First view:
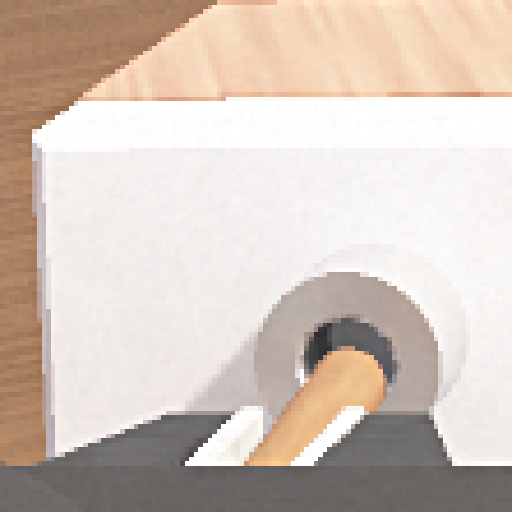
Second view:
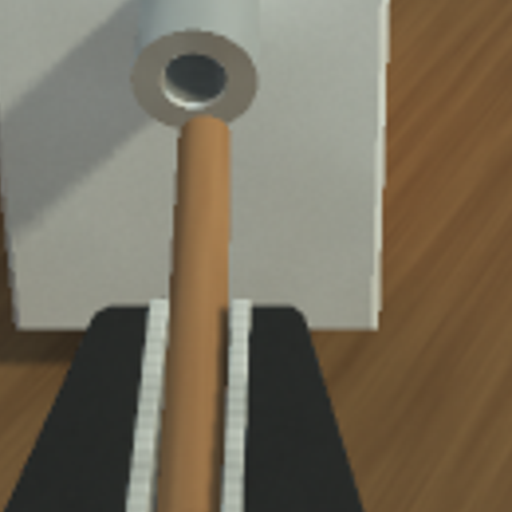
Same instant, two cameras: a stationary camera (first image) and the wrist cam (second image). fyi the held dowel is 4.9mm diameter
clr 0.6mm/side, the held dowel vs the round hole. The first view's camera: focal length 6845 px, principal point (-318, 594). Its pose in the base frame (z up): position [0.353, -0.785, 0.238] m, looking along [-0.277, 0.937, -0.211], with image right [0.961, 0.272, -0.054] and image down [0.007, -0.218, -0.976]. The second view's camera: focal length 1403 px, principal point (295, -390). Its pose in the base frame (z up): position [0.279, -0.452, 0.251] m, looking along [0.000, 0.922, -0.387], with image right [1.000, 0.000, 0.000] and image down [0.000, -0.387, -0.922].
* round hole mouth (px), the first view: (347, 365)
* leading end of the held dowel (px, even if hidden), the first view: (350, 383)
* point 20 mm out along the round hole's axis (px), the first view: (290, 423)
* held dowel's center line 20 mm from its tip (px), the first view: (303, 449)
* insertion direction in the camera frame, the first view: [0.27, -0.22, 0.94]
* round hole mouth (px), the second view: (194, 81)
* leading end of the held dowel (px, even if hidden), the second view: (204, 130)
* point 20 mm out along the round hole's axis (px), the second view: (178, 243)
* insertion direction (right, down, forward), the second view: [0.00, -0.39, 0.92]
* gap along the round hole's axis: 6.8 mm
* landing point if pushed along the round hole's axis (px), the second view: (208, 80)
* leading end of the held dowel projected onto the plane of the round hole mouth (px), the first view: (368, 364)
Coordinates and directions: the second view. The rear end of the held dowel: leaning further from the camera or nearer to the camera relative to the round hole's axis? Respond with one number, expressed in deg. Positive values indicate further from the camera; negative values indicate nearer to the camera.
1
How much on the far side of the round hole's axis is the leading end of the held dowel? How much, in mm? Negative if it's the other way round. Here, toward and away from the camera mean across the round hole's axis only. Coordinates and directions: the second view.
-0.2
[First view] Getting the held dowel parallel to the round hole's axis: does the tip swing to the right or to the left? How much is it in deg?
right, 2°
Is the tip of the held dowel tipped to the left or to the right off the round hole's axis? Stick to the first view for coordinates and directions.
left
